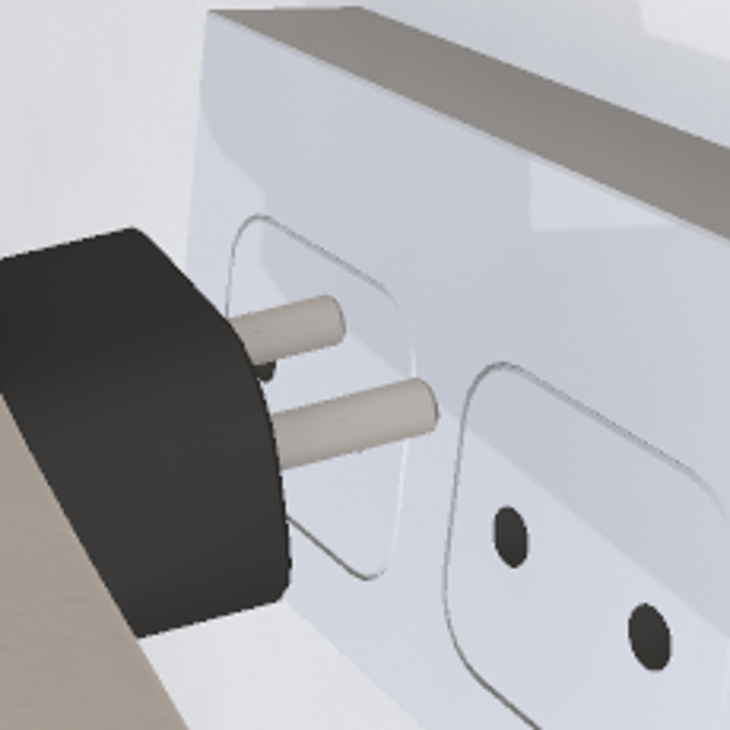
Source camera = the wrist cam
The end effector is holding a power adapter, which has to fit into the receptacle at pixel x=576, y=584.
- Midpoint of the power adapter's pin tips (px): [381, 358]
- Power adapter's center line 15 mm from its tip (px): [206, 402]
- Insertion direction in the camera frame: [0.93, -0.05, 0.35]
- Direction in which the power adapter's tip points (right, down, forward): [0.96, -0.22, 0.15]
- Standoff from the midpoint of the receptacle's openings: 15.6 mm
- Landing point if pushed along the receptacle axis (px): [543, 344]
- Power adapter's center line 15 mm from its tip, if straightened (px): [216, 373]
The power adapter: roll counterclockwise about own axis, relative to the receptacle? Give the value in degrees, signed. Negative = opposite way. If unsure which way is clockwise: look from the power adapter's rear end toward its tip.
0
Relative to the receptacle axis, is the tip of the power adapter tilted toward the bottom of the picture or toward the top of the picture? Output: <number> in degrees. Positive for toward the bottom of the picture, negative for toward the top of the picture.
-8
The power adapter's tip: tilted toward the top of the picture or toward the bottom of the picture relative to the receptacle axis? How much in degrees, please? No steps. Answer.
8 degrees up
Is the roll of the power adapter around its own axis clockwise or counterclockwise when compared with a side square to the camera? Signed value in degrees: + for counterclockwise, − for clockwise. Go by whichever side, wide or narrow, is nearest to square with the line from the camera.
-26
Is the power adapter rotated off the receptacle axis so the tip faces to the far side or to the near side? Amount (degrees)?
13 degrees to the near side
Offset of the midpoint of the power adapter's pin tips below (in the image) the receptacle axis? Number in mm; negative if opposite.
-19.9
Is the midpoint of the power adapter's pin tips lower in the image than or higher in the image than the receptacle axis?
Higher
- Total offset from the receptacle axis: 19.9 mm
